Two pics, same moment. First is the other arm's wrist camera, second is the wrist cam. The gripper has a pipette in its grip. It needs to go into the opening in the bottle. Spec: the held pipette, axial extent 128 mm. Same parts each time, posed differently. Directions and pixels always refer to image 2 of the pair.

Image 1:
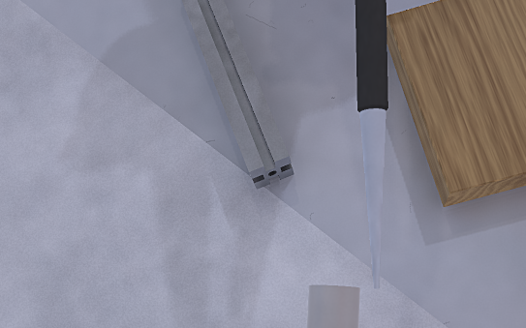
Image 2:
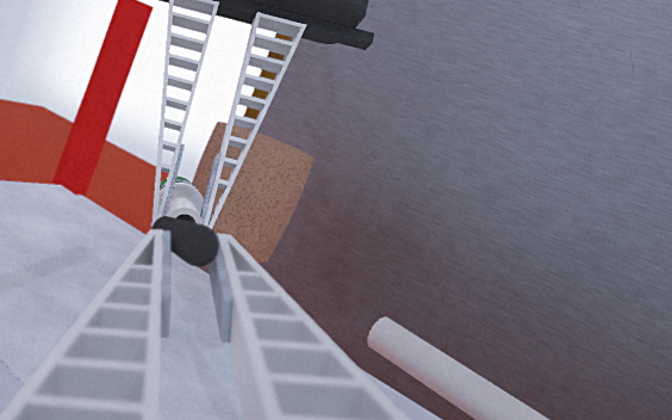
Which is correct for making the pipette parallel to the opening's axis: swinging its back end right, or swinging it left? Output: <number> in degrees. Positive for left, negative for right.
5
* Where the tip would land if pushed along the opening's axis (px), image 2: (153, 224)

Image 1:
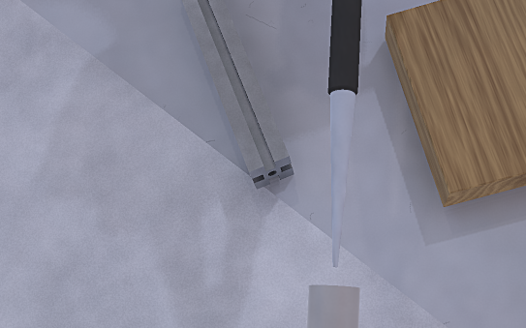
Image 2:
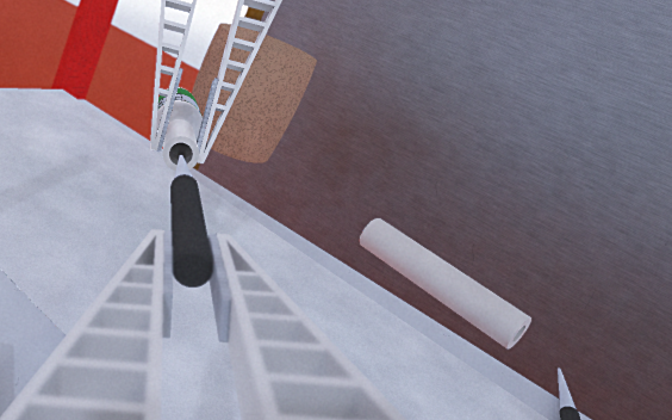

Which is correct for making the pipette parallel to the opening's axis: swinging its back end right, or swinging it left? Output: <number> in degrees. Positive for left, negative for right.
0
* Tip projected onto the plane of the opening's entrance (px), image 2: (180, 154)

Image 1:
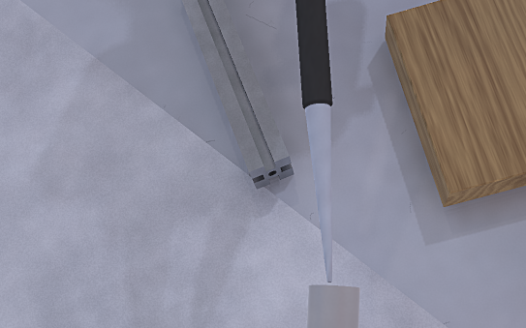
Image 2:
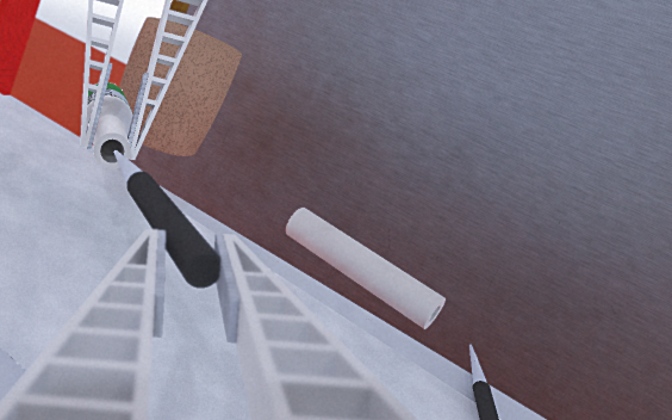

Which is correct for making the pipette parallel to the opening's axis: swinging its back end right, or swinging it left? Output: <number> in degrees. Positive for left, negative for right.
7
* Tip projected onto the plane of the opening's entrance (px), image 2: (115, 151)
